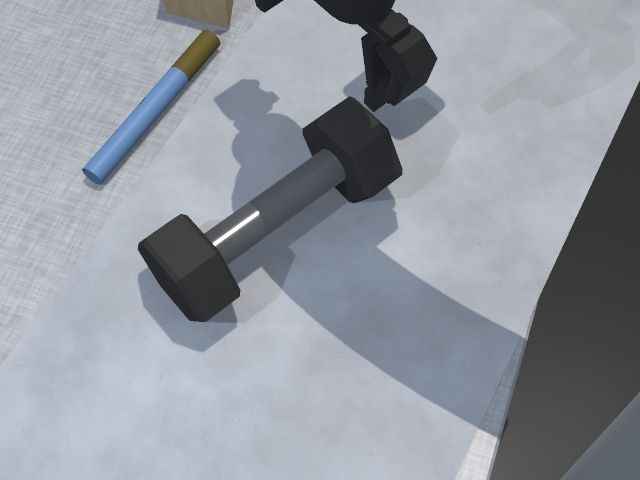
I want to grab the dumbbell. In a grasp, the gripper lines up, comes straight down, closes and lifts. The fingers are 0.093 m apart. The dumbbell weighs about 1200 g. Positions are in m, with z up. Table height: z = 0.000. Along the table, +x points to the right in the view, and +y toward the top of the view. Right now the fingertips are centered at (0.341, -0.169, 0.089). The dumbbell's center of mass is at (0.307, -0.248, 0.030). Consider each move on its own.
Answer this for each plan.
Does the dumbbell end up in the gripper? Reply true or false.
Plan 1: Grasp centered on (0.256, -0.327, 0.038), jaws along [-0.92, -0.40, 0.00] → false
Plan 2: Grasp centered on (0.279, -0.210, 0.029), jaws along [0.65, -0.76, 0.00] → false
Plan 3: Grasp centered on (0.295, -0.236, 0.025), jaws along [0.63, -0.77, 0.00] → true
